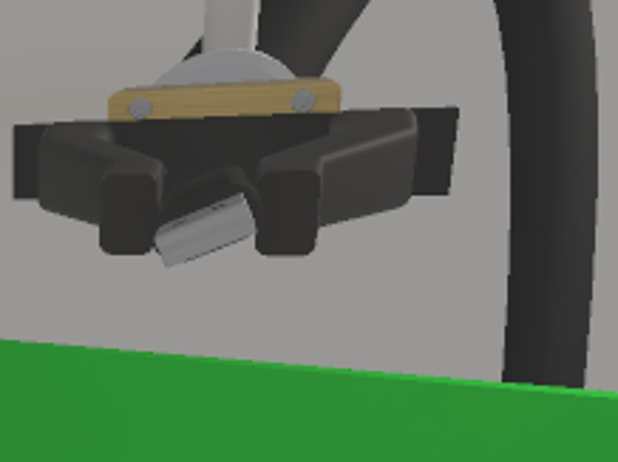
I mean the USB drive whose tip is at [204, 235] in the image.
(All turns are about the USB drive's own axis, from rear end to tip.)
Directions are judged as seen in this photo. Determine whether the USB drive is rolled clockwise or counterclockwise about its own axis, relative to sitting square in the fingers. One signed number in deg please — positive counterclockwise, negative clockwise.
24

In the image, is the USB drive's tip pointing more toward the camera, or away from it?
Toward

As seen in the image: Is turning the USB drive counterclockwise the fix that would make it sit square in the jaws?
No

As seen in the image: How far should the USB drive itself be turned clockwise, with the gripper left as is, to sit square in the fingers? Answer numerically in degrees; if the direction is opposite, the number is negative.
24
